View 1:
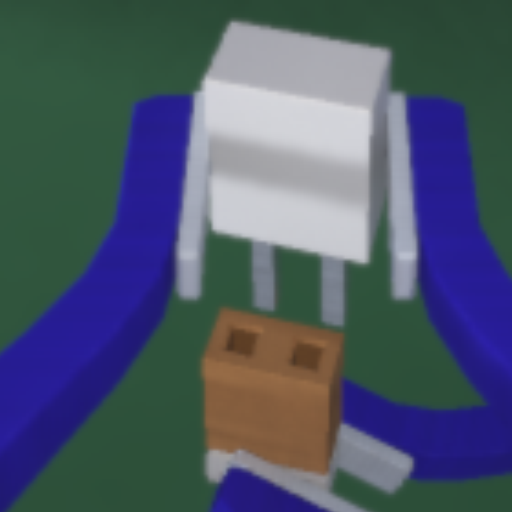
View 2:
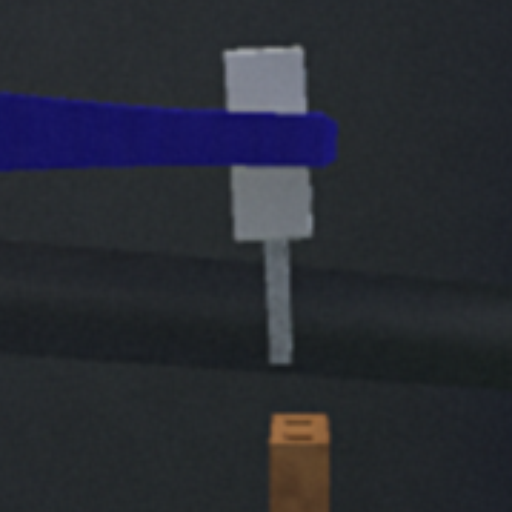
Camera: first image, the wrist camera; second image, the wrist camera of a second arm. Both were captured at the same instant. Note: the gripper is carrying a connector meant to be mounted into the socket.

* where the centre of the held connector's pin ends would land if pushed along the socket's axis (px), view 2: [282, 435]

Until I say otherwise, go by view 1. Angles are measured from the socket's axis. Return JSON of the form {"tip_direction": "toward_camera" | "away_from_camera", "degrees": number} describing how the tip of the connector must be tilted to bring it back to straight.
{"tip_direction": "toward_camera", "degrees": 2.7}

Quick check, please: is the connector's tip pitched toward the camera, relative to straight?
No
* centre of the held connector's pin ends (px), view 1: [301, 307]
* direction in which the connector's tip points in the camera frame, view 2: [0.05, 0.99, 0.10]

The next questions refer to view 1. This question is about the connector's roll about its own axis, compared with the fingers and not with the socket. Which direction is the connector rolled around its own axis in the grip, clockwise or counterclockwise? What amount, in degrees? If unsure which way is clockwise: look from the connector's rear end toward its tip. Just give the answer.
clockwise, 14.9 degrees
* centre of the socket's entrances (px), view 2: [299, 427]
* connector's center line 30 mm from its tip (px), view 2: [269, 117]

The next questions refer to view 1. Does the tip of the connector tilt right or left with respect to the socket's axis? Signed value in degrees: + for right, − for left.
0.8

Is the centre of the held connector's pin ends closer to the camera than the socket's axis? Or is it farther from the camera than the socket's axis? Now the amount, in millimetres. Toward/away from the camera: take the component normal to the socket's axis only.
closer, 3 mm

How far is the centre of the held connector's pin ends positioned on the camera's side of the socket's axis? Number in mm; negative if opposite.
3
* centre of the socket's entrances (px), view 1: [274, 345]
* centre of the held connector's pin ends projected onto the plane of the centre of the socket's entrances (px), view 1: [300, 368]
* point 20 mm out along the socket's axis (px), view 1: [273, 225]

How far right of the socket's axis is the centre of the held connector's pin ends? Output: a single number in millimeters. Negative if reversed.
3

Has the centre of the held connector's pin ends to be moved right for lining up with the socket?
no
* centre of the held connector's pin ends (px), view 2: [282, 355]
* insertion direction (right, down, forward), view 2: [0.00, 1.00, 0.10]
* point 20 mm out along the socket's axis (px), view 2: [299, 276]
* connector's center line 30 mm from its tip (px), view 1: [298, 118]
